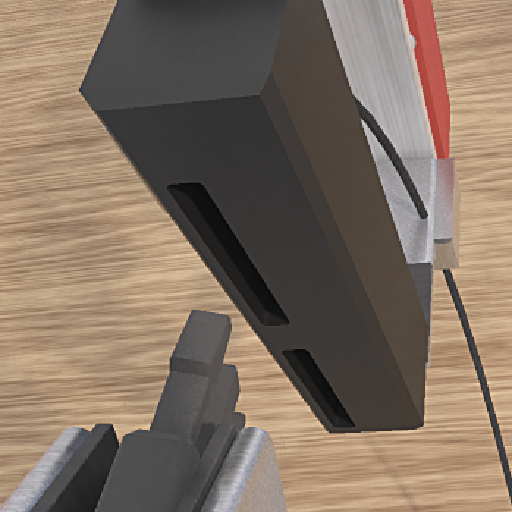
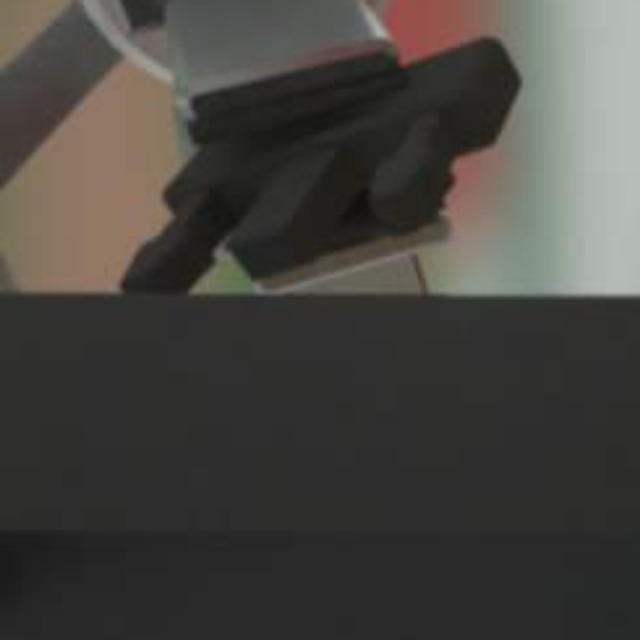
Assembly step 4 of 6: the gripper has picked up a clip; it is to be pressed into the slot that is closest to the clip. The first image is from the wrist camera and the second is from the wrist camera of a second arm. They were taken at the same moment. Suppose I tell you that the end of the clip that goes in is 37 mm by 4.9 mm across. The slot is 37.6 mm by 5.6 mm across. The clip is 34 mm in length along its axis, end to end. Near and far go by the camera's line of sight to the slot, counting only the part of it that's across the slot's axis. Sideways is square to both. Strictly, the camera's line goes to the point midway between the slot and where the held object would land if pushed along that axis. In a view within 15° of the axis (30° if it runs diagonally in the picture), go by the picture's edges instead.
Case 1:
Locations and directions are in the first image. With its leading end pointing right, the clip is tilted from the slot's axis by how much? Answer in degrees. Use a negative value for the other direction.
5
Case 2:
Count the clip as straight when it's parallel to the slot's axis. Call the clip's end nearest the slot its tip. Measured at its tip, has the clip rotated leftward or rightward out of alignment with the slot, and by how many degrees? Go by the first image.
Rightward, 5°
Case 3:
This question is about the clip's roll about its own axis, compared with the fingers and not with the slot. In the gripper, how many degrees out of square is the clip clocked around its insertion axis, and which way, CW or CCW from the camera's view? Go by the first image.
13° CW
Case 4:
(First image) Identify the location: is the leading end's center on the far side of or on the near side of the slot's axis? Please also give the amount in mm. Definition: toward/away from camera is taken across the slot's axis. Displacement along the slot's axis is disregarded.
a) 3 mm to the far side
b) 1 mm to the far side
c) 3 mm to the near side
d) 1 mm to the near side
c
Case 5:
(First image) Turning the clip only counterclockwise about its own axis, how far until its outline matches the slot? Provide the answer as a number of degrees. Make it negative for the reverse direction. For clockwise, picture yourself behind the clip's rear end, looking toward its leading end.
19
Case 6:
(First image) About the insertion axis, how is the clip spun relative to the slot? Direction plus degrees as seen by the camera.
CW 19°
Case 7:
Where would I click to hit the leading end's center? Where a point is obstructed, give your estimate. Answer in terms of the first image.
(222, 373)
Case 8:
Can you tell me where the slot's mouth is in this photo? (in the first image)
(236, 264)
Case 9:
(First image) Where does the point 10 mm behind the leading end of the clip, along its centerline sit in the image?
(203, 435)
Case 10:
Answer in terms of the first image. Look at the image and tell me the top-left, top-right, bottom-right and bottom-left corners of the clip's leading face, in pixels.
(190, 308), (230, 315), (246, 422), (216, 417)
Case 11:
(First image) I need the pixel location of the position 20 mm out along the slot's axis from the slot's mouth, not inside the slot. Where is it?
(213, 370)
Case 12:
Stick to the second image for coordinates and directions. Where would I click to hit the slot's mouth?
(180, 349)
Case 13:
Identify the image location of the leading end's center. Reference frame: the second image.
(267, 256)
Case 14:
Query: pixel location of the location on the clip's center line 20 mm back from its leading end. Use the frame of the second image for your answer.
(330, 162)
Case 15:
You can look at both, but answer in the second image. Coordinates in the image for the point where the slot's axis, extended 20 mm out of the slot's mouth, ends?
(274, 241)
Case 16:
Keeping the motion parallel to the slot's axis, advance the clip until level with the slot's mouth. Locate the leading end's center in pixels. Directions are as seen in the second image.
(166, 375)
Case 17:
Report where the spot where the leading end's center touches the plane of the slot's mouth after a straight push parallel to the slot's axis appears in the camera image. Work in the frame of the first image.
(247, 255)
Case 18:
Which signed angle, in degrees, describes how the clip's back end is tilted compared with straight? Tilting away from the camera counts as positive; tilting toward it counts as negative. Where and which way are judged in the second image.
-2°
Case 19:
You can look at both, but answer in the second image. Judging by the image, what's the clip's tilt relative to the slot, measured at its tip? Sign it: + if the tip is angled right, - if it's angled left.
4°
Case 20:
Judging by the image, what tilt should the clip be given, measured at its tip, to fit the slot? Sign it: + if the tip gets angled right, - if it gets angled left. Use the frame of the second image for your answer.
-4°
